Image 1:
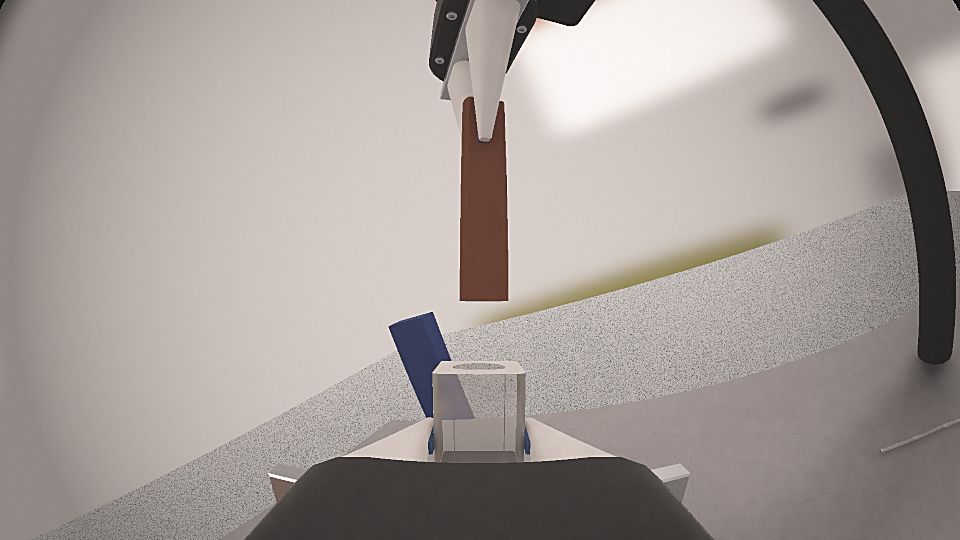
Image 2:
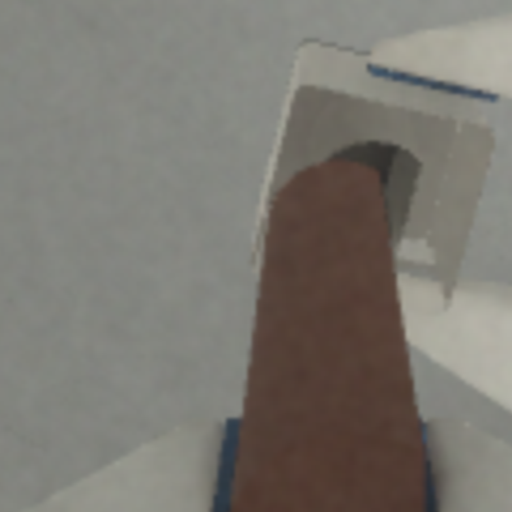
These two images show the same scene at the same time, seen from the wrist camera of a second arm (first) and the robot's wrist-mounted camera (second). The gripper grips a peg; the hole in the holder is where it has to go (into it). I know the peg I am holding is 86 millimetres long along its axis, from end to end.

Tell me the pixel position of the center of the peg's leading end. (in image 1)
(484, 300)
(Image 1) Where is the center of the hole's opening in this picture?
(479, 366)
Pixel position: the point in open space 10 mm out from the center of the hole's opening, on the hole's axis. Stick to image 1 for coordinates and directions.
(479, 339)
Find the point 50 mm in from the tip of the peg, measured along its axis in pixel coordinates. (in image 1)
(483, 177)
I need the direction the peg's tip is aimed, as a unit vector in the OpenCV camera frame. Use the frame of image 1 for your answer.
[0.00, 0.99, -0.11]
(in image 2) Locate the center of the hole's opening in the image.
(372, 203)
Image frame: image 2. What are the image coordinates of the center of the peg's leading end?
(338, 228)
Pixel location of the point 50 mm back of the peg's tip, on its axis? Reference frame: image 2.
(344, 369)
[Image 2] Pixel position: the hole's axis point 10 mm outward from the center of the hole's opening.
(374, 222)
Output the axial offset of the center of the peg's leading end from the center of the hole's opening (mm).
24.5 mm
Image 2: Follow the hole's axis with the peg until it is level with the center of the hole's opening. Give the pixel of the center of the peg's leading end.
(336, 182)
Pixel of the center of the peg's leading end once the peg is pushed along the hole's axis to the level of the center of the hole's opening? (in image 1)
(484, 364)
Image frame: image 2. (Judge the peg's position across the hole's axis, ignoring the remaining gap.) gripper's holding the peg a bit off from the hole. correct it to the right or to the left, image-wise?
to the right
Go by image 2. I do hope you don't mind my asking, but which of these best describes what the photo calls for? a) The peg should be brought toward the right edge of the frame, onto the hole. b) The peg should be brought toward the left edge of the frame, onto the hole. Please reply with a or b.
a
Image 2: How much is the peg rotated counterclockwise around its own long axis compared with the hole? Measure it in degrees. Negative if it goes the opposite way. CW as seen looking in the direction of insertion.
15
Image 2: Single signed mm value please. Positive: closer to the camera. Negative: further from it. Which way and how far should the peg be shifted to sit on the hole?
-3.8
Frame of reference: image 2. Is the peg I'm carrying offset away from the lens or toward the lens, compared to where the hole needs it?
It's offset toward the lens.
